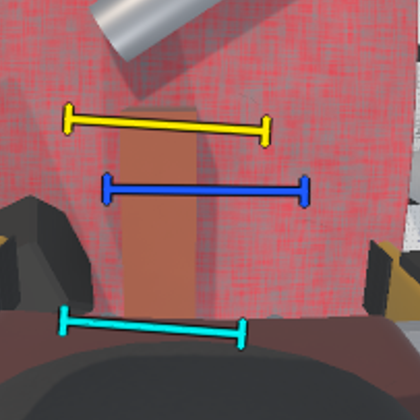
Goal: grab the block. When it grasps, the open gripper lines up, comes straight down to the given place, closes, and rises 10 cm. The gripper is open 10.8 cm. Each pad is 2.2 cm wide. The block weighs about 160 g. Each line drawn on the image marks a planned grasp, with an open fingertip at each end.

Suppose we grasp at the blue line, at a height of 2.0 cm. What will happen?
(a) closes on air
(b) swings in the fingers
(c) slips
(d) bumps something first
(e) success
e
